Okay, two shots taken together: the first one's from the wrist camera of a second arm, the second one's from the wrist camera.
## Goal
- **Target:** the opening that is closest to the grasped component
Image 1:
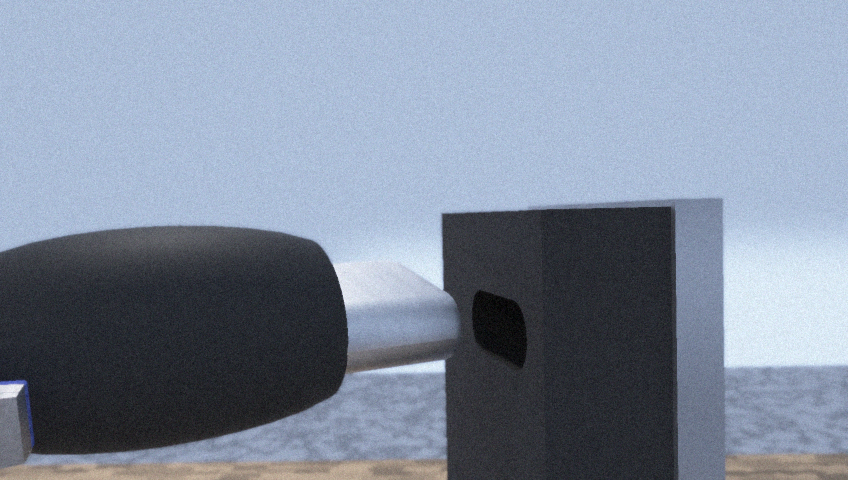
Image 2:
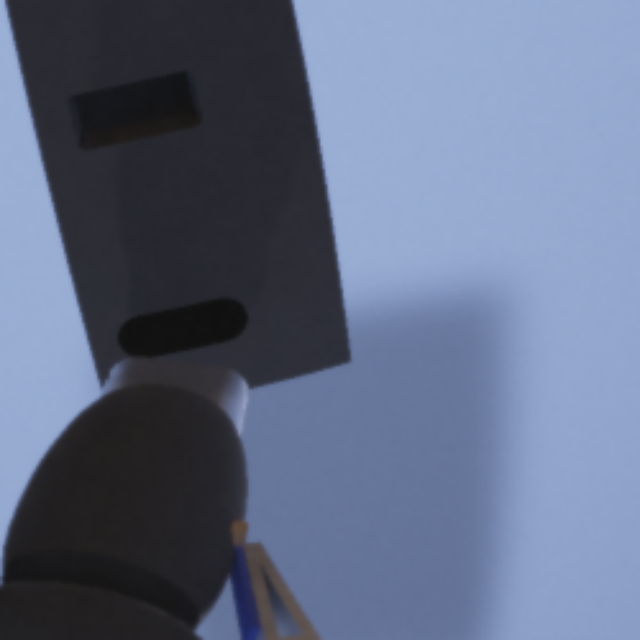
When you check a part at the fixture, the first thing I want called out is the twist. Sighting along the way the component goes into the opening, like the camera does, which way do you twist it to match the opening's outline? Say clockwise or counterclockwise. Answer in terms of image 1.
counterclockwise
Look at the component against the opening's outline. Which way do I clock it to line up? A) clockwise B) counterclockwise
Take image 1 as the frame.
B
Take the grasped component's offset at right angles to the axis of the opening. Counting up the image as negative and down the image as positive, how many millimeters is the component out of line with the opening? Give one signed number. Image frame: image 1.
-5 mm
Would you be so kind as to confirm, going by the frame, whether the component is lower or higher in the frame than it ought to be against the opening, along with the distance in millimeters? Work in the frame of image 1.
Higher, 5 mm
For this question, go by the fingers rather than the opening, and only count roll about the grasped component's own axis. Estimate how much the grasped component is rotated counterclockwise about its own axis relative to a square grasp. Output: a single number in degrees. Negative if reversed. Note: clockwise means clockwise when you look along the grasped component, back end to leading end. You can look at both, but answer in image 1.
0
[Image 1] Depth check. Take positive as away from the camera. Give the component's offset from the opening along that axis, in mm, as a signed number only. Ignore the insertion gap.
-4
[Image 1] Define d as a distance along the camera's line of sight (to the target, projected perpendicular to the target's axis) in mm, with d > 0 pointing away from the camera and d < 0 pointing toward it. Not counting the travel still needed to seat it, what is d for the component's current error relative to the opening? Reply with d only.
-4
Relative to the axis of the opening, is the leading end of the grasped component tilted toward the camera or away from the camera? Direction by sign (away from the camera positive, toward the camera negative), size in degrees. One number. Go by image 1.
14
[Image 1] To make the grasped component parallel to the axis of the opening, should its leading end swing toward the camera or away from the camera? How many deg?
Toward, 14°
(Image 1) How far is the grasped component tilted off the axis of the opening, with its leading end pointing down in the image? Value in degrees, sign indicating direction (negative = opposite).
-3
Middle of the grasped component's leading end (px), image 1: [420, 306]
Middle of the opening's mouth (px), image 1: [496, 327]
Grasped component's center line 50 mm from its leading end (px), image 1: [115, 337]
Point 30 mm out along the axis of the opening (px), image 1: [335, 337]
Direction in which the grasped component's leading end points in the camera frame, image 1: [0.88, -0.05, 0.47]
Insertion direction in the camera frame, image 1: [0.97, -0.03, 0.23]
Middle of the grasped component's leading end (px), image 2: [179, 381]
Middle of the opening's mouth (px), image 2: [183, 329]
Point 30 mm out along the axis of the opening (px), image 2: [195, 396]
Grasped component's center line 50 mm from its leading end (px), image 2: [123, 539]
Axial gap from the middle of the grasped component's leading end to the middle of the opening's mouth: 15 mm
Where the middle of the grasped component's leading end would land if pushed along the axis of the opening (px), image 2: [174, 349]
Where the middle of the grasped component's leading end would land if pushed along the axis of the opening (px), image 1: [501, 302]
